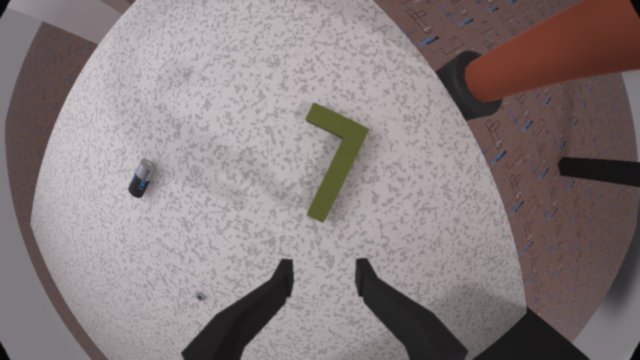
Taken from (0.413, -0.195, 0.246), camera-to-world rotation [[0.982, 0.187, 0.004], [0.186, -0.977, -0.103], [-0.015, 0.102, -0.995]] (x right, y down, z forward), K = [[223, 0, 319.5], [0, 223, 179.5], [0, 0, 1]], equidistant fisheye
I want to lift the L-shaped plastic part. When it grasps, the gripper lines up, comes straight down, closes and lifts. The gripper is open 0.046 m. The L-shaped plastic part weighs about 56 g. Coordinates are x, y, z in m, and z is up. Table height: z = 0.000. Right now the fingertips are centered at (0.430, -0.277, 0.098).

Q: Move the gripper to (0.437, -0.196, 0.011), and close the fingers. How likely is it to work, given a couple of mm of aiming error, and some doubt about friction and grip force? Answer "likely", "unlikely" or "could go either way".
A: likely

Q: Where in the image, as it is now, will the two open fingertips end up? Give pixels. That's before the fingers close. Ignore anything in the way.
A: (324, 162) and (366, 161)
